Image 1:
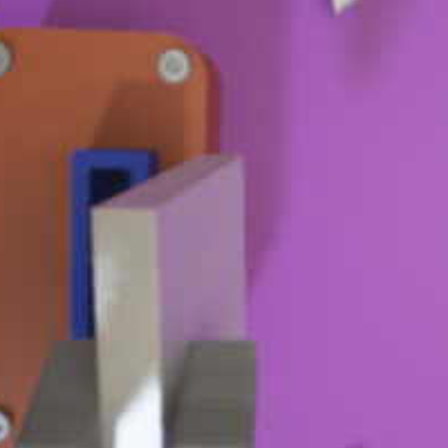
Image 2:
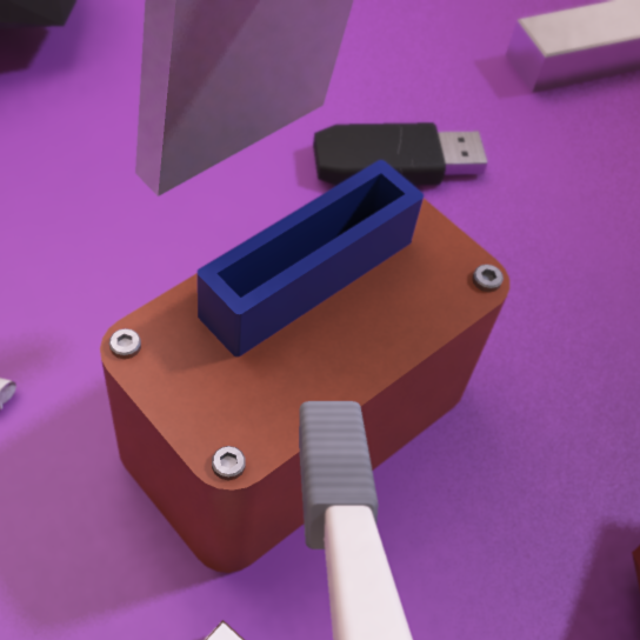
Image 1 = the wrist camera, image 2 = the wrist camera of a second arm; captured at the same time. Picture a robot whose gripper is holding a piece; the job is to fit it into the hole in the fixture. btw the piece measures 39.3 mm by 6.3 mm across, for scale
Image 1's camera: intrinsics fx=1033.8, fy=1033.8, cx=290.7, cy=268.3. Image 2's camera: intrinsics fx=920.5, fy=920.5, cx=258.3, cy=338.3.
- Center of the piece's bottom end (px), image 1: (224, 283)
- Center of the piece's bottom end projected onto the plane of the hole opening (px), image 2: (232, 177)
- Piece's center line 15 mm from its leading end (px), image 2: (245, 75)
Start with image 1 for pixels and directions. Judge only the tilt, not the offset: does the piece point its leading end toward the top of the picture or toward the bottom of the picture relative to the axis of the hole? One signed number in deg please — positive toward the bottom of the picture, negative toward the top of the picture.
-3
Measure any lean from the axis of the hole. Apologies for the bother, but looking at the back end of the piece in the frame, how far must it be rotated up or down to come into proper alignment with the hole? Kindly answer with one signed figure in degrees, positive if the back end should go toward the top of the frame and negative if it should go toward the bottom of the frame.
+3°
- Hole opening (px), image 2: (314, 232)
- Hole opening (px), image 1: (108, 290)
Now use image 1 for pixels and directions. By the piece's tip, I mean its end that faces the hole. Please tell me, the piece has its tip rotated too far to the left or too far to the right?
Too far to the right.
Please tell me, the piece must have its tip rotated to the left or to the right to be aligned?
To the left.
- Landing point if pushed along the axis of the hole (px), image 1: (228, 273)
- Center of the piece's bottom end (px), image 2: (233, 138)
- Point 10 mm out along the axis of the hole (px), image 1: (96, 301)
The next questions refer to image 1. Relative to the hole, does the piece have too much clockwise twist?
No.
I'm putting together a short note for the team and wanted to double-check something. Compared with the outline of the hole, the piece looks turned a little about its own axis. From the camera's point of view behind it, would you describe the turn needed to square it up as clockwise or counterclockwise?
Clockwise
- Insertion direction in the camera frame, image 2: [-0.04, 0.55, 0.83]
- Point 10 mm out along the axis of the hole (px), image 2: (319, 194)
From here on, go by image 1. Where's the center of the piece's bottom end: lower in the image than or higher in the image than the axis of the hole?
Higher
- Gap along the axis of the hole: 10.1 mm
